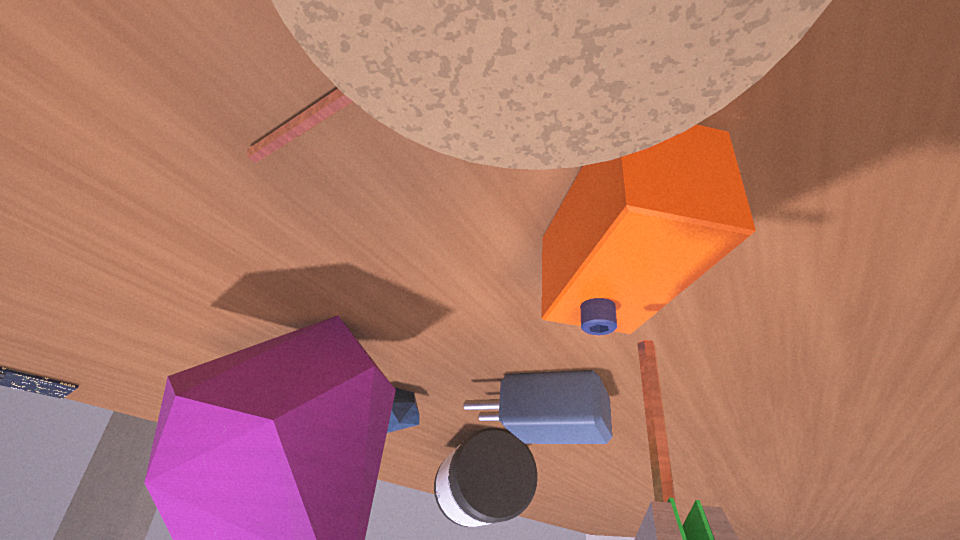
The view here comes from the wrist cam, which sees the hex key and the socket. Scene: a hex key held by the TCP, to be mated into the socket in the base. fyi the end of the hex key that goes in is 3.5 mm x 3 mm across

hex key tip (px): (646, 343)
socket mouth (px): (599, 328)
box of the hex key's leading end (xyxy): [637, 339, 654, 346]
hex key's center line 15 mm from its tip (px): (655, 419)
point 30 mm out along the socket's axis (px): (608, 491)
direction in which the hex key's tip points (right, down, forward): [0.08, -0.84, 0.54]
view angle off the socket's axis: 65°
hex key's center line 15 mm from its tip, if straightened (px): (654, 420)
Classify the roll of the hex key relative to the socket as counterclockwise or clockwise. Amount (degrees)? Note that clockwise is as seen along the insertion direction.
counterclockwise, 9°
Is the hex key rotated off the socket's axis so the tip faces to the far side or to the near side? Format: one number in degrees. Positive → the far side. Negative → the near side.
+1
